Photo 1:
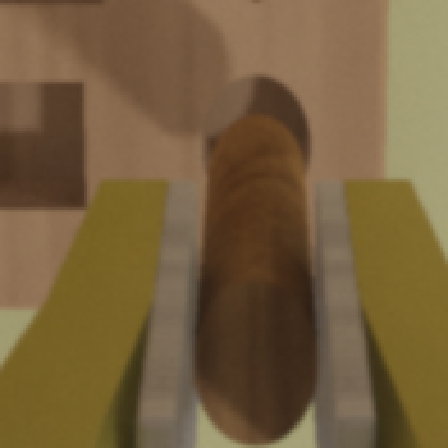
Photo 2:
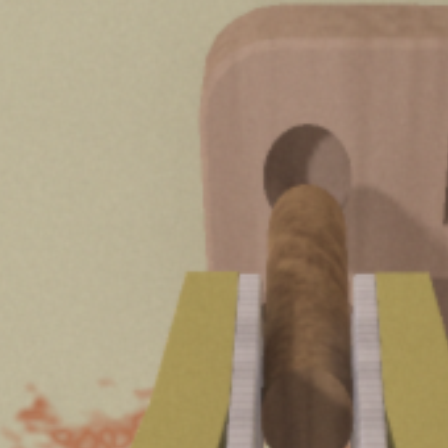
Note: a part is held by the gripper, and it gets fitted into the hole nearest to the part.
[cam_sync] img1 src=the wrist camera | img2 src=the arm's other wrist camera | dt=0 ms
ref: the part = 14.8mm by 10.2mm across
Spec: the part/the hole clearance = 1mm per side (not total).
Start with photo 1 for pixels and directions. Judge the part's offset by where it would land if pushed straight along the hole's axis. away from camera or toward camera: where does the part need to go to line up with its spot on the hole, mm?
away from camera, 1.0 mm
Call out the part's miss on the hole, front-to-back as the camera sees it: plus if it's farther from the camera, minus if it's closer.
-1.0 mm
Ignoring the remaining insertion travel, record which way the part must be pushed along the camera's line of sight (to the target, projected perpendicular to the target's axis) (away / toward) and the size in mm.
Away, 1.0 mm
